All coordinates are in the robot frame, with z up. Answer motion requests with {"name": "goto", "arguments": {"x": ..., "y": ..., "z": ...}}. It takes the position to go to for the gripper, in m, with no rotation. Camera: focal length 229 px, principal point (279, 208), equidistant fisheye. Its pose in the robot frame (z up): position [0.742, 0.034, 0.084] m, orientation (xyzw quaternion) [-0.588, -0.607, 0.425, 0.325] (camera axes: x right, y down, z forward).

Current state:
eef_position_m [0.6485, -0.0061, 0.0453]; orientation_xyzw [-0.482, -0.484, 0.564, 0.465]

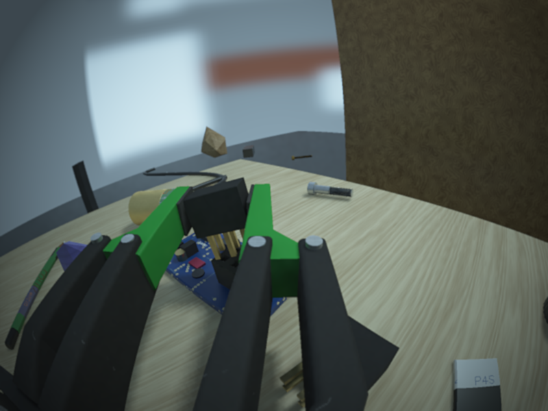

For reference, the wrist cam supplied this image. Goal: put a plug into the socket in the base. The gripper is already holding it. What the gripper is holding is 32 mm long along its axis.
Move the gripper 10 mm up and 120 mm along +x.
{"name": "goto", "arguments": {"x": 0.7685, "y": -0.0061, "z": 0.0553}}
